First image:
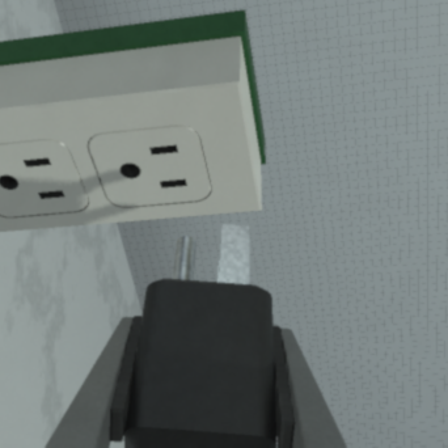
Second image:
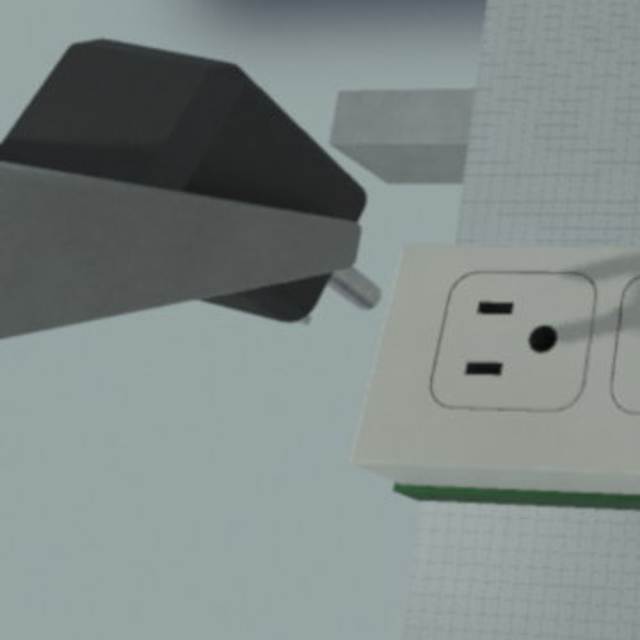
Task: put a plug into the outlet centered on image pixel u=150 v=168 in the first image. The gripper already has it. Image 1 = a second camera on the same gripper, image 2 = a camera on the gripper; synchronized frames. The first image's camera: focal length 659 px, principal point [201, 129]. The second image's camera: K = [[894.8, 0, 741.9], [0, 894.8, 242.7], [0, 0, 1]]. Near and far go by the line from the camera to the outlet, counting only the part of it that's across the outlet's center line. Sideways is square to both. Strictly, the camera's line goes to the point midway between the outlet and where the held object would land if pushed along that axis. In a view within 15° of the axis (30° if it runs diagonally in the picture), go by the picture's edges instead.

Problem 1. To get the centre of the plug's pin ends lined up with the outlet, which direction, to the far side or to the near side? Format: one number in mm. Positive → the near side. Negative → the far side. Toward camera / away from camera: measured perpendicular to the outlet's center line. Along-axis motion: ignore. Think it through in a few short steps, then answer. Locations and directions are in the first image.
The first image: leading end at [211, 243], outlet at [150, 168]
The second image: leading end at [338, 290], outlet at [514, 338]
Let g be the gap along the axis, d the offset away from the first image's camera, and s the offset to the right in the first image
s ≈ 17.5 mm
In the first image it looks 14.8 mm out along the axis: 0.68 g + 0.73 d - 0.05 s = 14.8
In the second image it looks 14.5 mm across the axis (down is positive): -0.91 d + 0.4 s = 14.5
Solving: g = 31.9 mm, d = -8.2 mm
So: -8.2
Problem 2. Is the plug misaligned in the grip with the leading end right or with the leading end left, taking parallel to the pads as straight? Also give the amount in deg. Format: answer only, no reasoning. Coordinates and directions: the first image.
0 deg
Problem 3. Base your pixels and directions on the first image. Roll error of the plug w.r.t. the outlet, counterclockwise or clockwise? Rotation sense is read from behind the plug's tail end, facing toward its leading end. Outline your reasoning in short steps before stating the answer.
Across its leading end, its midline runs from [176, 240] to [246, 245]
Matched to the outlet, that would run from [177, 245] to [246, 240]
So it's rolled about 12° clockwise
So: clockwise
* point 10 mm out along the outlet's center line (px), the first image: [146, 194]
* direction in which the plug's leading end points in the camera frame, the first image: [0.06, -0.63, 0.78]
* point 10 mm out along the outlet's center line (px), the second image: [496, 320]
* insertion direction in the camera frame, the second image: [0.11, 0.43, 0.90]
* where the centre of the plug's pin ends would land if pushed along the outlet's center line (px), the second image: [420, 350]
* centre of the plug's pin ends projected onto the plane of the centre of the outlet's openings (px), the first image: [216, 154]
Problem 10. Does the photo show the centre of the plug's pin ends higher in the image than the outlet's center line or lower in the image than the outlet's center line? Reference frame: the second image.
lower
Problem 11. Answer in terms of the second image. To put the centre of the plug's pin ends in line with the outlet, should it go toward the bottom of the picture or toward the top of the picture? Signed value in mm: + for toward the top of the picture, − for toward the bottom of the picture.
13.5
